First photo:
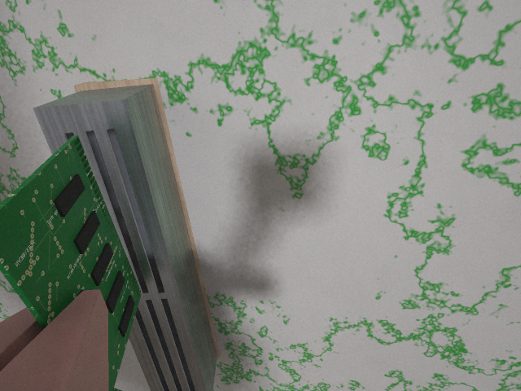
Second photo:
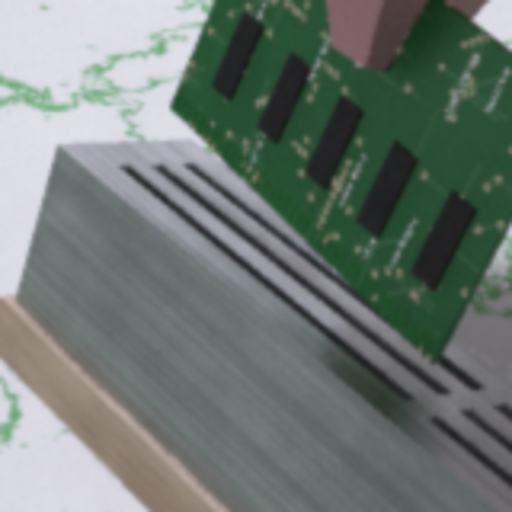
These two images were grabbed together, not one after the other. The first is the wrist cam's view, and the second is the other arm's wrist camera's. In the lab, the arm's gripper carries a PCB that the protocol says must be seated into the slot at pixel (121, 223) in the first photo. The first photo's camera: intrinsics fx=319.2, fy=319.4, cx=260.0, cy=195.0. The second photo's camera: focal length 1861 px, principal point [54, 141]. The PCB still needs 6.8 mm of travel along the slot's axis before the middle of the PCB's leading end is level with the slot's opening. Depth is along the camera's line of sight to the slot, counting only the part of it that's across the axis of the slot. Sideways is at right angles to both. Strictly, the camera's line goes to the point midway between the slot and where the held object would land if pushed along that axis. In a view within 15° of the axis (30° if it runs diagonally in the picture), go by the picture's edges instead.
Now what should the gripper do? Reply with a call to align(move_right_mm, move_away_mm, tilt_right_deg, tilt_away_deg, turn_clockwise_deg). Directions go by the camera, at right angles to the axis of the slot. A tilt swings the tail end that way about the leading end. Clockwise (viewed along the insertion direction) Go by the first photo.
align(1.6, 2.0, -6, -2, -1)
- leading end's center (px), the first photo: [113, 227]
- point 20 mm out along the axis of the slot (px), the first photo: [99, 254]
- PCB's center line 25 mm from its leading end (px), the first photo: [88, 277]
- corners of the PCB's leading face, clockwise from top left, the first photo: [74, 140], [80, 139], [140, 290], [137, 291]
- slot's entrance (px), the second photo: [288, 269]
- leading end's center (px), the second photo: [291, 226]
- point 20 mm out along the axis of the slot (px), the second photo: [324, 162]
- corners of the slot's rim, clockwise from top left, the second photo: [153, 166], [164, 166], [448, 390], [436, 392]
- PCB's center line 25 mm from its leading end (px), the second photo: [352, 97]
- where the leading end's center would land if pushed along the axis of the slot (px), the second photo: [279, 261]
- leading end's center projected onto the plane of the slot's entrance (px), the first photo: [120, 218]
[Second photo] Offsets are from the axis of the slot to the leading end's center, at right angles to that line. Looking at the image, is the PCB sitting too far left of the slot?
Yes
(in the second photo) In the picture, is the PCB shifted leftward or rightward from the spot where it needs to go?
It's shifted leftward.
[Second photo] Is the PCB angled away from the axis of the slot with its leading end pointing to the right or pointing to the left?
left
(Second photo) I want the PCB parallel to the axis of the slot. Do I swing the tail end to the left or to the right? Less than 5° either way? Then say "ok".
left
